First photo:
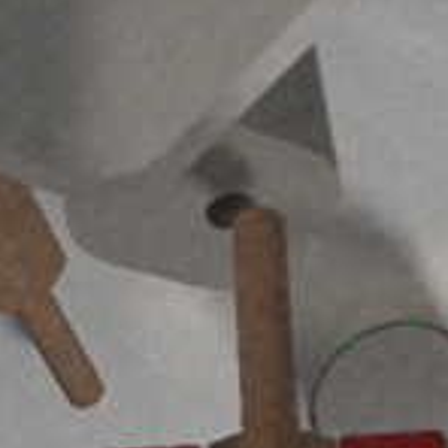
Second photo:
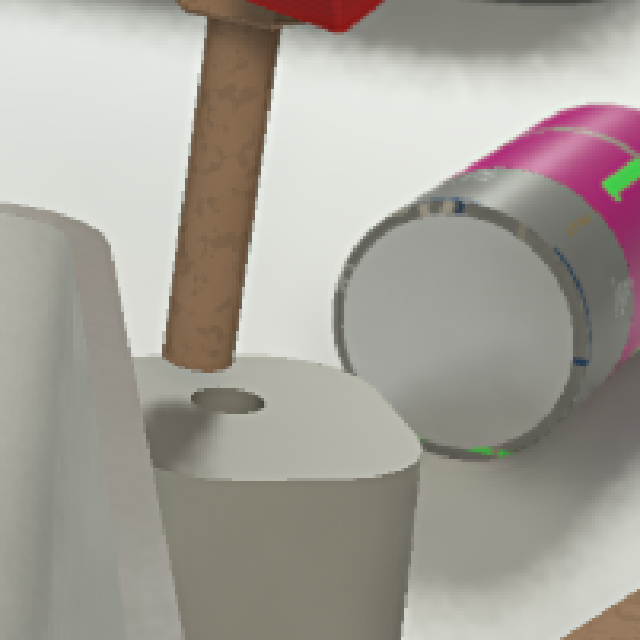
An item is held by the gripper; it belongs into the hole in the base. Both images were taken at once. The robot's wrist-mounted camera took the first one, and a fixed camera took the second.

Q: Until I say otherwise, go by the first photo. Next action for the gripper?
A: Tilt the item's back end 4 deg to the right, pivoting on its tip. Shift the item 2.6 mm to the left and 1.0 mm away from the viewer. Then slide it straight in.

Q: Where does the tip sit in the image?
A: x=259, y=224

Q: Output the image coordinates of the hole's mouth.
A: x=232, y=212

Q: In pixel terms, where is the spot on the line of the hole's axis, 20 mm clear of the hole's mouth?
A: x=254, y=368

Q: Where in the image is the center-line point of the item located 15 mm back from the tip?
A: x=265, y=342

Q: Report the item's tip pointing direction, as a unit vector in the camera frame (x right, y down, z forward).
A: [-0.07, -0.88, 0.46]

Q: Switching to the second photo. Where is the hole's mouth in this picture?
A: x=228, y=400

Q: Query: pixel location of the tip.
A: x=197, y=357

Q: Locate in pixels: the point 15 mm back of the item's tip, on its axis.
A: x=223, y=174

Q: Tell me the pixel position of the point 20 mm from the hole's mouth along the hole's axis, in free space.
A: x=250, y=150

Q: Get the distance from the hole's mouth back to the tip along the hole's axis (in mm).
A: 3.0

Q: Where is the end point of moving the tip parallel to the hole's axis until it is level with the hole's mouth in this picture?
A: x=194, y=393

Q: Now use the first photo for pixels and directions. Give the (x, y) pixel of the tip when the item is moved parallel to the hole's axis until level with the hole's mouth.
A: x=255, y=202
